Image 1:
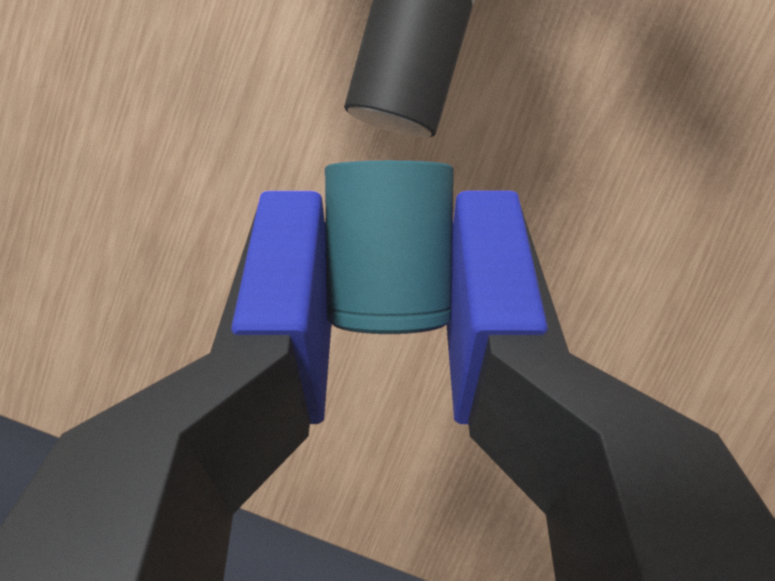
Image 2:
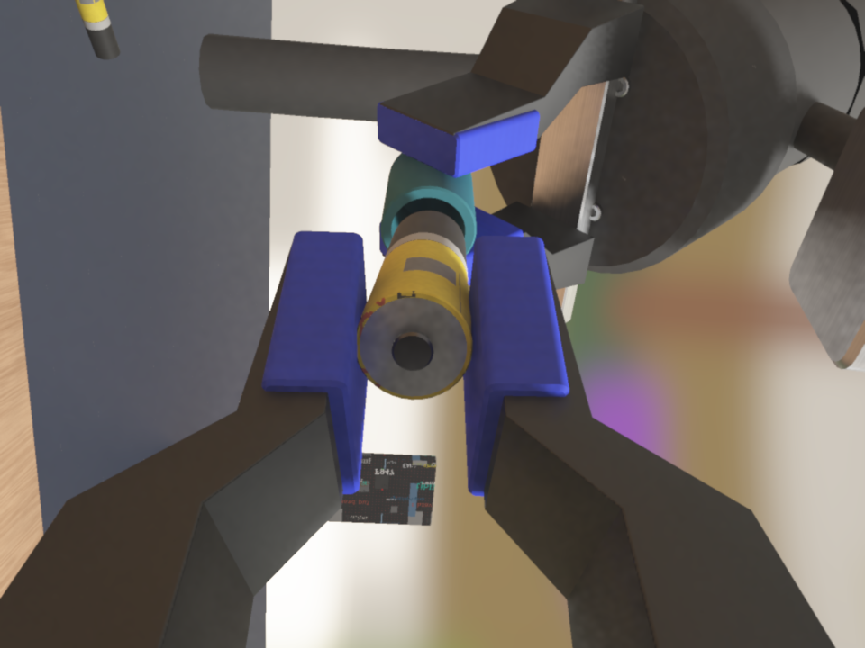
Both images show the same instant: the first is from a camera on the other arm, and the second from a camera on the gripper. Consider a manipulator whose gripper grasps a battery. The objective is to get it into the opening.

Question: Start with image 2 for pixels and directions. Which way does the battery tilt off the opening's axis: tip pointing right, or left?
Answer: right
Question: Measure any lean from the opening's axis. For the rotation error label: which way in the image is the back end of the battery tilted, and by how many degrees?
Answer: Left, 2°
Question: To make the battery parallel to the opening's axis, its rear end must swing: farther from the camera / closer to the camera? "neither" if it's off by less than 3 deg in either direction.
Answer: farther
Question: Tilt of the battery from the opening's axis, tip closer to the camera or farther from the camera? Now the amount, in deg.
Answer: 16 deg farther
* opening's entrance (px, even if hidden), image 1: (389, 166)
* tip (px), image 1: (389, 123)
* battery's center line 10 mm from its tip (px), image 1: (408, 56)
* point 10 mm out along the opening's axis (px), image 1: (389, 97)
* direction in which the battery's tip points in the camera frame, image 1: [-0.27, 0.96, 0.10]
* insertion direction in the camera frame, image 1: [0.00, 0.99, 0.13]
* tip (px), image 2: (428, 246)
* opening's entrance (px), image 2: (428, 231)
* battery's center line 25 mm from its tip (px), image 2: (422, 285)
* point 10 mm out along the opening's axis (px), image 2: (427, 257)
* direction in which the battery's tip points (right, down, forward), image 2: [0.03, -0.36, 0.93]
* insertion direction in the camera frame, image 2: [0.01, -0.60, 0.80]
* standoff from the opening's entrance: 6.2 mm
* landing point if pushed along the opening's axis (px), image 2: (429, 231)
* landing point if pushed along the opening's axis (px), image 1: (389, 166)
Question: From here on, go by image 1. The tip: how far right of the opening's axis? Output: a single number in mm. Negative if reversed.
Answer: 0.0
